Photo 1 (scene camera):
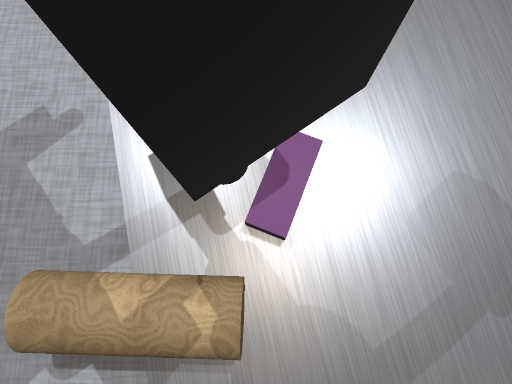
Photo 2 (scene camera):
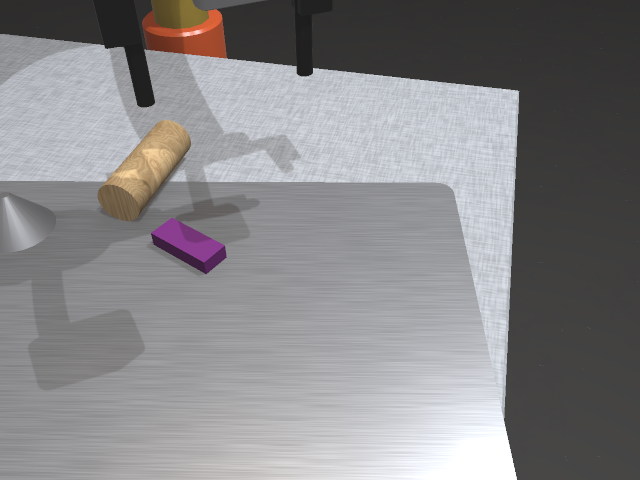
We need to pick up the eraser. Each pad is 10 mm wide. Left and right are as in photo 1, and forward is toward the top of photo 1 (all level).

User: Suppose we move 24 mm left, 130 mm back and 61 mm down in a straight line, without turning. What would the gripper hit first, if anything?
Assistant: Nothing
